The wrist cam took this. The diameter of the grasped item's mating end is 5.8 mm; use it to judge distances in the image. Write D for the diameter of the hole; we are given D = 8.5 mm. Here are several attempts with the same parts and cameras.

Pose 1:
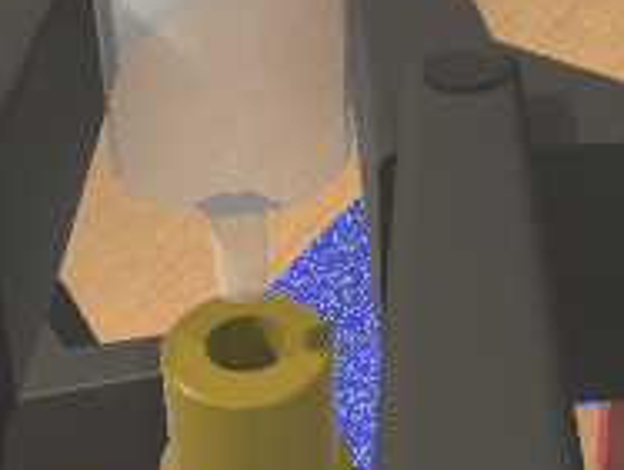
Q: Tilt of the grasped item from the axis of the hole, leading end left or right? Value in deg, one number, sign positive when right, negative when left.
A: 0
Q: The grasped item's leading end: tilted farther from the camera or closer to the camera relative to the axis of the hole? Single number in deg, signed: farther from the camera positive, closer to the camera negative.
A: 0
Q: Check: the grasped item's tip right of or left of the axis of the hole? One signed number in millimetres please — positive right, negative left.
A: 0.0
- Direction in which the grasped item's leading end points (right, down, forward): [0.06, 0.94, 0.34]

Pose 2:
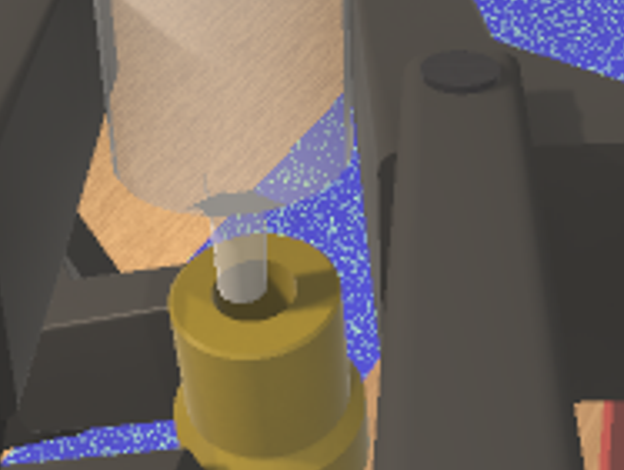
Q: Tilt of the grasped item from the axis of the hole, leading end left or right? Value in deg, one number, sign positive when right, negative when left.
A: -3
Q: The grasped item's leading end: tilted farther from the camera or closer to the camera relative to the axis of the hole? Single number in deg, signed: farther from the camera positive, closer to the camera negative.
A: -7
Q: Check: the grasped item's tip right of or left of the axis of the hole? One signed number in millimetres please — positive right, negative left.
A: -1.1
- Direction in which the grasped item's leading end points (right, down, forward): [0.06, 0.94, 0.34]

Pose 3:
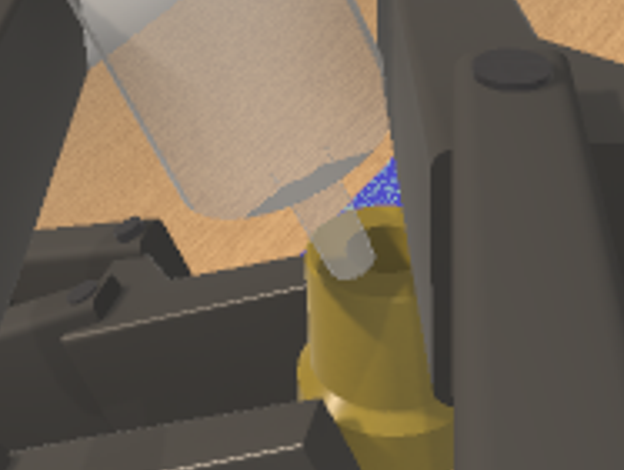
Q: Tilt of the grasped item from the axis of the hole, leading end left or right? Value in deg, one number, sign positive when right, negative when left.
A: 21
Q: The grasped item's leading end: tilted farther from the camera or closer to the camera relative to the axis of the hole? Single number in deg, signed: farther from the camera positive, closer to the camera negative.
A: 3
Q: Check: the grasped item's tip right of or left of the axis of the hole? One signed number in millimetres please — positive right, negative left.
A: -3.4
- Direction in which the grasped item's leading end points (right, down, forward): [0.42, 0.84, 0.34]

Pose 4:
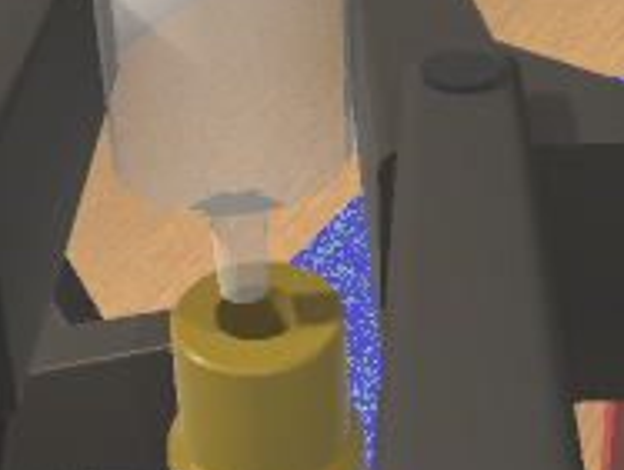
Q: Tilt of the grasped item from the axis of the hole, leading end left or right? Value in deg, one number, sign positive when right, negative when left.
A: 0
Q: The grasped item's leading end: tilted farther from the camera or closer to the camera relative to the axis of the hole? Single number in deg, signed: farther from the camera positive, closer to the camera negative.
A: 0
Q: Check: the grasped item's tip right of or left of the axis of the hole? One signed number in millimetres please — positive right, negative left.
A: -1.1
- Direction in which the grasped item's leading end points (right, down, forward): [0.06, 0.94, 0.34]

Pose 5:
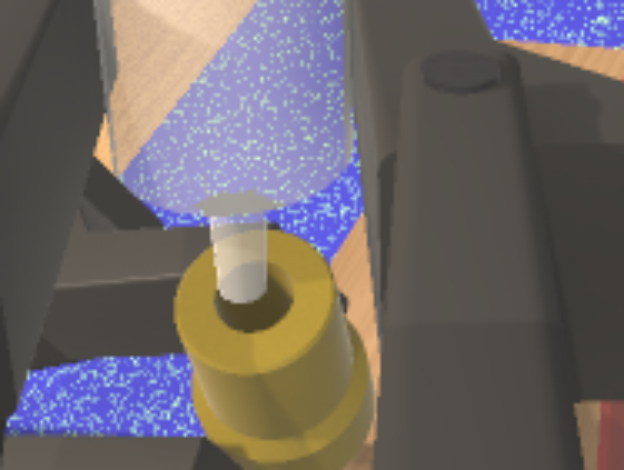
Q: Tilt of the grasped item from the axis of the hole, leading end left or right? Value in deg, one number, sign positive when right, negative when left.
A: -11
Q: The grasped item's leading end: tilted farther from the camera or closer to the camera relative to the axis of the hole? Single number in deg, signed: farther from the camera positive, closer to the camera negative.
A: -17
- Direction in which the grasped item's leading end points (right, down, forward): [0.06, 0.94, 0.34]

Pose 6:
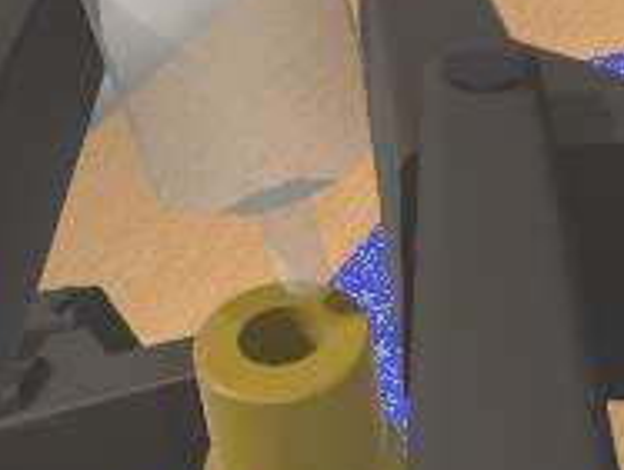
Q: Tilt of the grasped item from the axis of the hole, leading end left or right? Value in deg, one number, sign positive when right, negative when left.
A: 7
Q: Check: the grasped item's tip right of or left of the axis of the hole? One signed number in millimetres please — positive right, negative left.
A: 3.4
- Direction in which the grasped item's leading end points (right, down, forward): [0.27, 0.90, 0.34]

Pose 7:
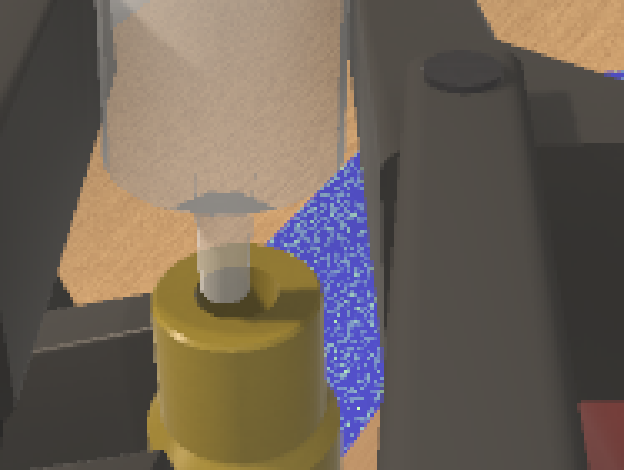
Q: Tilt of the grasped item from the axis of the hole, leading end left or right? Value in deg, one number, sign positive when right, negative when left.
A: -3
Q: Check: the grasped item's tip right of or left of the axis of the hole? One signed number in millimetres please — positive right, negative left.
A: -1.2
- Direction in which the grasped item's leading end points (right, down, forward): [-0.01, 0.94, 0.34]

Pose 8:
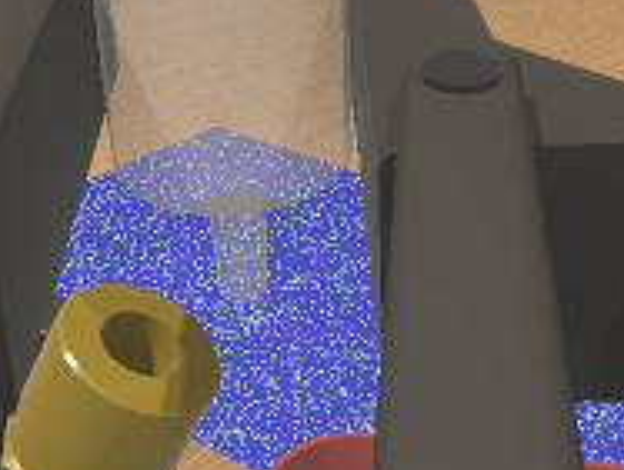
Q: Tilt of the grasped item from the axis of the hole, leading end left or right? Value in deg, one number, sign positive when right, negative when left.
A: 26
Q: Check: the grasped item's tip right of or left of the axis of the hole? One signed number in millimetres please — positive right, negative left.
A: 6.3
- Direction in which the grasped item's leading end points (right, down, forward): [0.06, 0.94, 0.34]
